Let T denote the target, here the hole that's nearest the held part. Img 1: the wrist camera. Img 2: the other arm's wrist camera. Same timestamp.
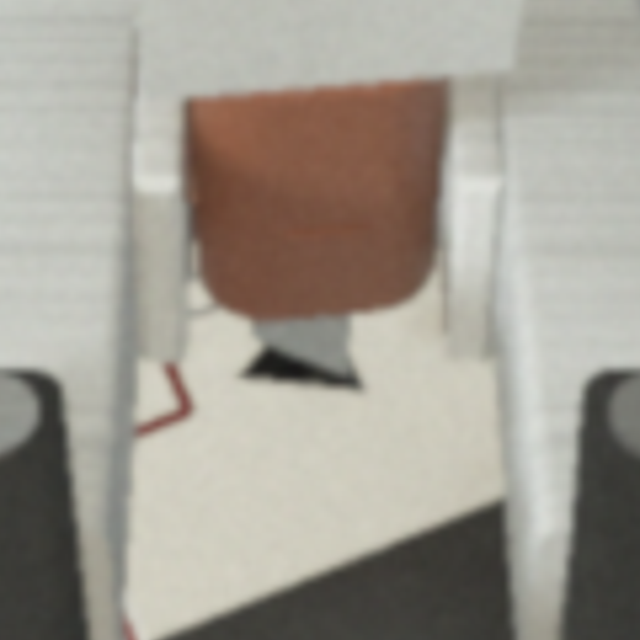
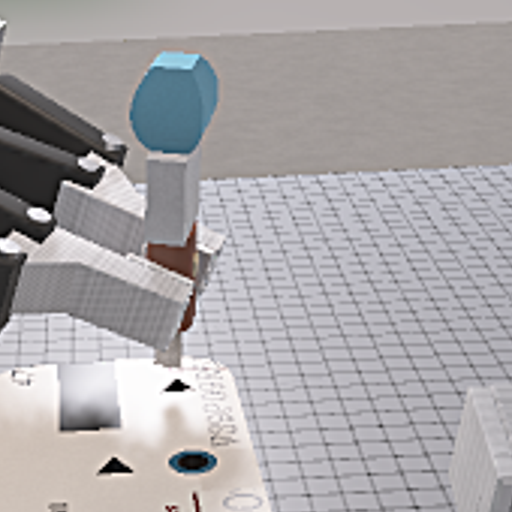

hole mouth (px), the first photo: (306, 350)
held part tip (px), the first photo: (312, 333)
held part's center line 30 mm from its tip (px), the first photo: (320, 21)
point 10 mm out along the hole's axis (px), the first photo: (297, 275)
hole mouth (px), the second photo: (177, 386)
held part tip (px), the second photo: (169, 363)
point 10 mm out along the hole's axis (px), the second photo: (176, 343)
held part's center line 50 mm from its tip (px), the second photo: (174, 128)
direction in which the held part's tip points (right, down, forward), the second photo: [-0.01, 0.81, 0.58]
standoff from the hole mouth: 5.4 mm
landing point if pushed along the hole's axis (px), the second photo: (170, 386)
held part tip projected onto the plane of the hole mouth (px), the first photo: (316, 372)

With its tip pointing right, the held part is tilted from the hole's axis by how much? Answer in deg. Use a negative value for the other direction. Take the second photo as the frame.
-3

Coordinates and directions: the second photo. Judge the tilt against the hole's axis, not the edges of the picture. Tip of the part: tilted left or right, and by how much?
Left by 3°

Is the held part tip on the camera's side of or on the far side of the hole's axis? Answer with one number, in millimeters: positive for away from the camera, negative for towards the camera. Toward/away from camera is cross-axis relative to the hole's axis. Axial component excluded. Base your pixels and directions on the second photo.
-0.1

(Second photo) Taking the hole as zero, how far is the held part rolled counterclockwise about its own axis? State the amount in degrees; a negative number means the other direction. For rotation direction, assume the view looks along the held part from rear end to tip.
-16

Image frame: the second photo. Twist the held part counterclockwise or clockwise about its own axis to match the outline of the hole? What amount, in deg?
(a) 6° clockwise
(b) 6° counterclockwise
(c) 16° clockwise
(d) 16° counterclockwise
d

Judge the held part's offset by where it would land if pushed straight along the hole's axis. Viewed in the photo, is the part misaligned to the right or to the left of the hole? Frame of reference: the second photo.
Left

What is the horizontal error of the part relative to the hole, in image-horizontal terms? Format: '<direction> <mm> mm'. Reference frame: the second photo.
left 1.5 mm

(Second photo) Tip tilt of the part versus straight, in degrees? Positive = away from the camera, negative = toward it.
+4°

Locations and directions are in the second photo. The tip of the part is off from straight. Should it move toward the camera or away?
toward

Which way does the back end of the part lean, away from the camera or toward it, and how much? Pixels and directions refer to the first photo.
Away from the camera, 4 degrees.

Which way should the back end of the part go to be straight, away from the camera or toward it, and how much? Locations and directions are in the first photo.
Toward the camera, 4 degrees.
